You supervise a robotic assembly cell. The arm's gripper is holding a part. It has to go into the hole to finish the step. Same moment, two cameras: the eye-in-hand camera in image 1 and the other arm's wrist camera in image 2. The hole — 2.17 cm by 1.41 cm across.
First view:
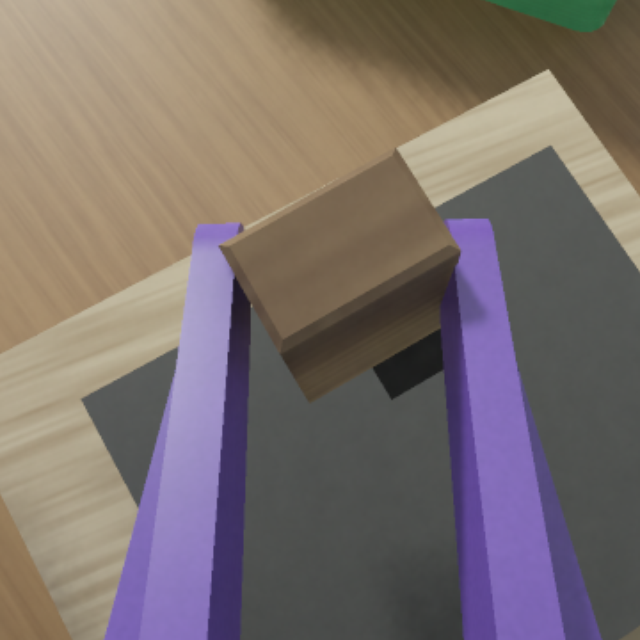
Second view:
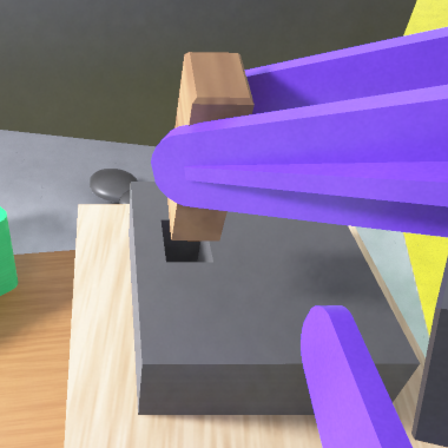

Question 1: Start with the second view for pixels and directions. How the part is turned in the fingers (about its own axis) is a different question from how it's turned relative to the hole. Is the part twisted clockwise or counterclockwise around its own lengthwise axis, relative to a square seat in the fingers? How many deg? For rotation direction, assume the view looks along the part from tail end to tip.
Counterclockwise, 28.8°
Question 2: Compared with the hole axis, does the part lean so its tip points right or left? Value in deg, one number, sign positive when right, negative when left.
-1.8
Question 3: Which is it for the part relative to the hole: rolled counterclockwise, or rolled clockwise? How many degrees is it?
Clockwise, 0.7°
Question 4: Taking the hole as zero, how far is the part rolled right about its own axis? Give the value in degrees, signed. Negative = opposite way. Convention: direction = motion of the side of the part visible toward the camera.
-0.7
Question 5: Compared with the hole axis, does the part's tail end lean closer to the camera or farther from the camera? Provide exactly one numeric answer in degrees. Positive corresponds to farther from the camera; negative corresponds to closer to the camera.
-6.2
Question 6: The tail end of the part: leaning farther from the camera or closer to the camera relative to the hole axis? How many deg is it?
Closer, 6.2°
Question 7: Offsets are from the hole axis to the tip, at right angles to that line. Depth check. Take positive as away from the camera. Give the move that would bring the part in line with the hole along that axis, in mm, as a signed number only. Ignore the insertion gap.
+13.7
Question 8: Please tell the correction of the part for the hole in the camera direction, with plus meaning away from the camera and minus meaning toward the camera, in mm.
+13.7 mm
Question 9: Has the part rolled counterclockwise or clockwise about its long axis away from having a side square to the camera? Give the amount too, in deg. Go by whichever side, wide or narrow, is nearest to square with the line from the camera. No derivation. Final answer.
Counterclockwise, 11.8°
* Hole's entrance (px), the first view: [427, 326]
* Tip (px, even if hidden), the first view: [352, 327]
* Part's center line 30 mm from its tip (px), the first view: [342, 267]
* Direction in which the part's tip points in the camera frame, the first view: [0.02, 0.23, 0.97]
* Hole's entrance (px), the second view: [186, 240]
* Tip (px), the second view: [191, 217]
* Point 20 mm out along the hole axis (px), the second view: [194, 181]
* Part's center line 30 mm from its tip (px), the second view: [211, 110]
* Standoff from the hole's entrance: 17.5 mm
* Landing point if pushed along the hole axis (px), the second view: [184, 268]
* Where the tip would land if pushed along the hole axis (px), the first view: [345, 358]
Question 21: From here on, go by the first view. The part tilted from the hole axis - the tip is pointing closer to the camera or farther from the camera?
Farther
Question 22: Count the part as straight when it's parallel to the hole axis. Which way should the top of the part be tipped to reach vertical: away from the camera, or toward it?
away
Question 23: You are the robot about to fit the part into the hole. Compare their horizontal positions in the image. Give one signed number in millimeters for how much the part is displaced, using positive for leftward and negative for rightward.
+10.1 mm
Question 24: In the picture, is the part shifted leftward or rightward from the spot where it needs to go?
It's shifted leftward.
